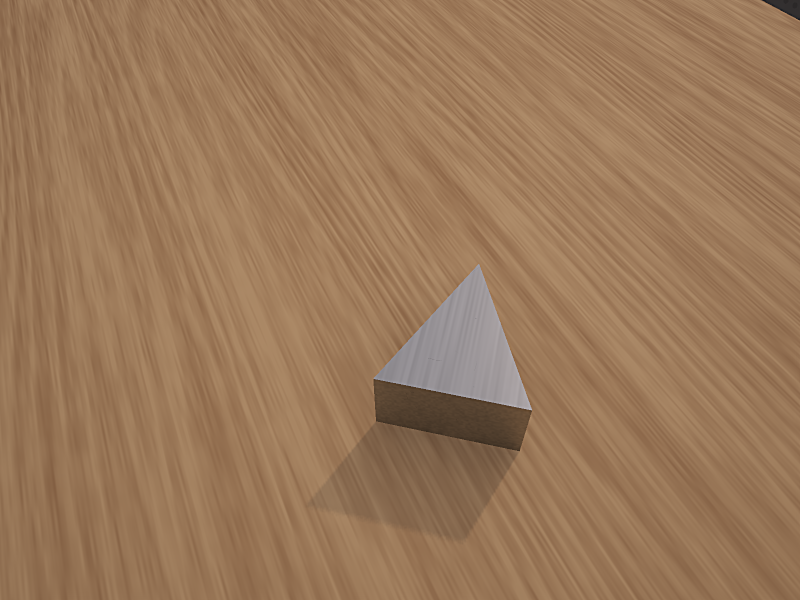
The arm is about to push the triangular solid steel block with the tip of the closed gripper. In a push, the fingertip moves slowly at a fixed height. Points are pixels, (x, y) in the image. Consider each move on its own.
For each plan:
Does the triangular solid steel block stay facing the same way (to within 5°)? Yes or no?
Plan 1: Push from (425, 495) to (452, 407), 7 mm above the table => Yes
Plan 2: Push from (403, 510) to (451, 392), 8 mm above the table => Yes
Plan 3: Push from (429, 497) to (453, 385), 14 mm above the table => Yes
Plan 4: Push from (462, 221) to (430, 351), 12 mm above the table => Yes
